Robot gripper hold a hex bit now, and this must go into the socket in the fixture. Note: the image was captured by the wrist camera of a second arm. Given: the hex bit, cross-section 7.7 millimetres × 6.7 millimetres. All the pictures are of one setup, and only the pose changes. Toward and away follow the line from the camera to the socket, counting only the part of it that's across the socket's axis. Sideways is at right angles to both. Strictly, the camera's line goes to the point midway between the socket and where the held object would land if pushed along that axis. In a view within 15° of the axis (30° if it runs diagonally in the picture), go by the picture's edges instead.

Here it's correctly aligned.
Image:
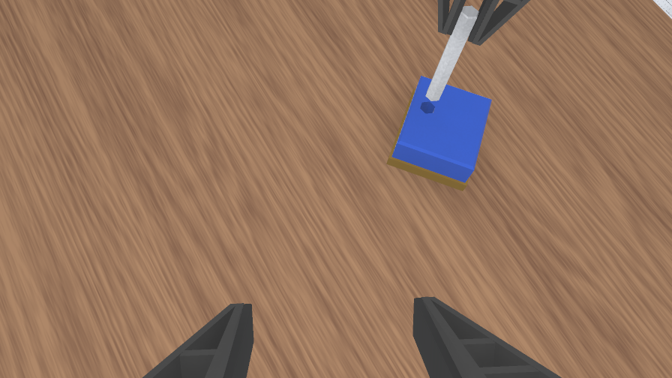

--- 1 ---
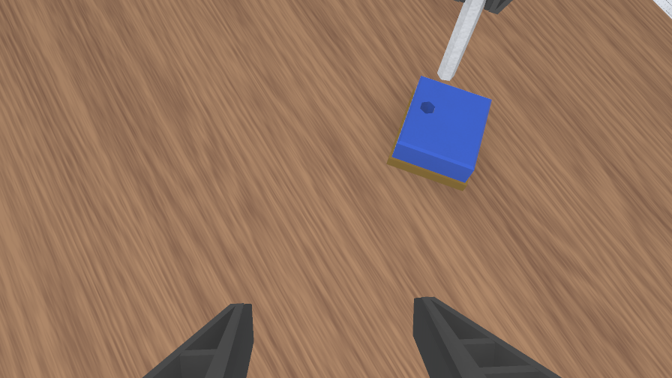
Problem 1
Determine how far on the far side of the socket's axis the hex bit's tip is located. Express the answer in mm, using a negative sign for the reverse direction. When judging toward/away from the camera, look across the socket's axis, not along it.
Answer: -1.8
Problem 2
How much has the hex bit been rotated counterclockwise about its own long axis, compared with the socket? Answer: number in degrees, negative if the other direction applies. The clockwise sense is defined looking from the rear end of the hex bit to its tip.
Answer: -19
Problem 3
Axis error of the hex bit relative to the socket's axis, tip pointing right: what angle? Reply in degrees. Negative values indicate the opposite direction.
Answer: 2
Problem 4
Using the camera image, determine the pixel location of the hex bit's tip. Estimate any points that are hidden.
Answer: (445, 75)
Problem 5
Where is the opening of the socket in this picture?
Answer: (427, 107)

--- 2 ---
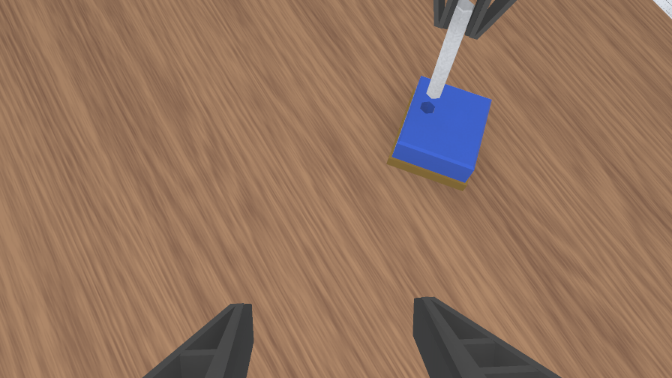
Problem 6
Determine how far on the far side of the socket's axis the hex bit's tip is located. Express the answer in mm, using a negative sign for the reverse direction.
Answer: 0.0
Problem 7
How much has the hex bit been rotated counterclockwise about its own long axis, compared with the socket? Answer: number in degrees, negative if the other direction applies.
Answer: -4
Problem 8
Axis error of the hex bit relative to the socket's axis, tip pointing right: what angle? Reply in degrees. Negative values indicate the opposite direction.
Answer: 3
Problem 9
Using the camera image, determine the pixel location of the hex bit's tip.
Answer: (433, 93)
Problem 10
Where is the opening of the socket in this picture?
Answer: (427, 107)

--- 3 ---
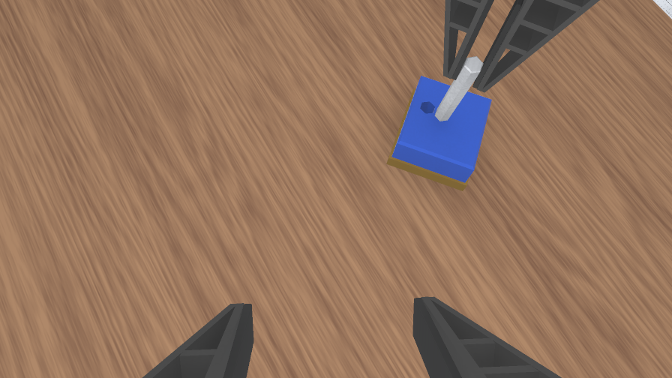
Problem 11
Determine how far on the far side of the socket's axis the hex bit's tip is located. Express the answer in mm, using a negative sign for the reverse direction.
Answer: -2.4
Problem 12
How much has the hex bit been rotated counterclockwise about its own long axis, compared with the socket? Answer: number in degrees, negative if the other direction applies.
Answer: 0
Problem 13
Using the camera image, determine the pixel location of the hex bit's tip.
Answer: (442, 114)
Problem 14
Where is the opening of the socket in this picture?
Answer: (427, 107)

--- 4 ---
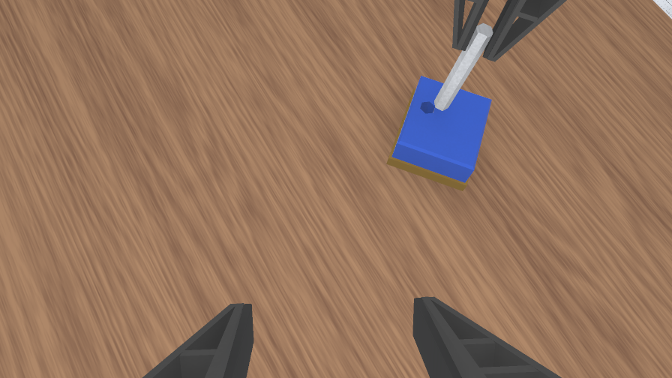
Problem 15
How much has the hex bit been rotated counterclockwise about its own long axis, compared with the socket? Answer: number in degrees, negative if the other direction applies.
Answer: 24
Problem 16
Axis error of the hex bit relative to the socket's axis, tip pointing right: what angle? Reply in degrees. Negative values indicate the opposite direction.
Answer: -3
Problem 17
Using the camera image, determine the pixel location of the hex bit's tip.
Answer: (440, 105)
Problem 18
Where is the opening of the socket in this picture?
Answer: (427, 107)
